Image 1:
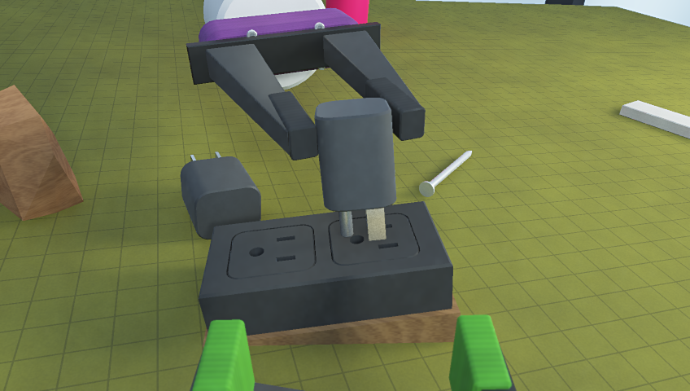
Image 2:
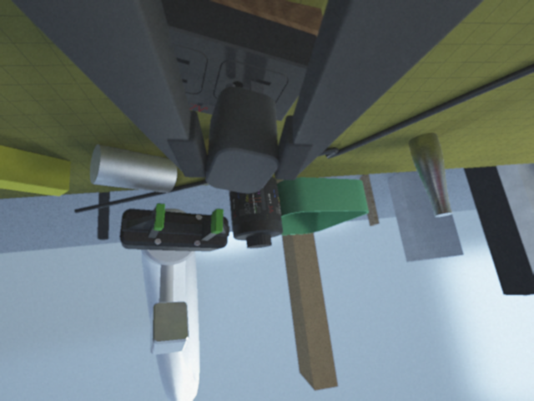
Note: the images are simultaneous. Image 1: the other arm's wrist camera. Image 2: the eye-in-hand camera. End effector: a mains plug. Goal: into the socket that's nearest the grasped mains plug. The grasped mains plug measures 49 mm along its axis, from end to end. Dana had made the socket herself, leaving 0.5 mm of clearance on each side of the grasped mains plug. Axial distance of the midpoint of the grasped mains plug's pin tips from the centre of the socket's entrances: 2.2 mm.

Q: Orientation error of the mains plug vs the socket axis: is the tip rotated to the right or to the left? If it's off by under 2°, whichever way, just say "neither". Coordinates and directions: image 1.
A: neither
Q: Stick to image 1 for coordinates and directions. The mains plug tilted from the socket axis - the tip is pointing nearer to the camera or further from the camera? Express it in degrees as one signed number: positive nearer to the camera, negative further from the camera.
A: +10
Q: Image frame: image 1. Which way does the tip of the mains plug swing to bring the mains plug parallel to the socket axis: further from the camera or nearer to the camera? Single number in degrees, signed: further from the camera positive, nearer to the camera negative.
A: +10
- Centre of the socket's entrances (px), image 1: [372, 237]
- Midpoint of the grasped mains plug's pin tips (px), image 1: [362, 233]
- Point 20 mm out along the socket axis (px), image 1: [369, 192]
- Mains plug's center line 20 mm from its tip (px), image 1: [358, 184]
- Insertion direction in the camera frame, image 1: [0.08, 0.86, 0.50]
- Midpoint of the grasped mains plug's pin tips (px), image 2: [242, 90]
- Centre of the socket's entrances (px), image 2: [249, 88]
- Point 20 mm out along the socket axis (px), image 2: [247, 123]
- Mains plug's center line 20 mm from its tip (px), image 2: [241, 121]
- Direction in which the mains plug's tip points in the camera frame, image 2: [-0.03, -0.89, 0.46]
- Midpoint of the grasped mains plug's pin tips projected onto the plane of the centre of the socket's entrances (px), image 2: [242, 86]
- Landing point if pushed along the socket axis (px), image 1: [363, 238]
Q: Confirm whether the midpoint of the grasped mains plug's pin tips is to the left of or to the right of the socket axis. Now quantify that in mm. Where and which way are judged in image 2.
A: Left, 3.4 mm
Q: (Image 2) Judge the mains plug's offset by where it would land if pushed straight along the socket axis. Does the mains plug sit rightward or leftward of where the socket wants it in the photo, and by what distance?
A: Leftward, 3.4 mm
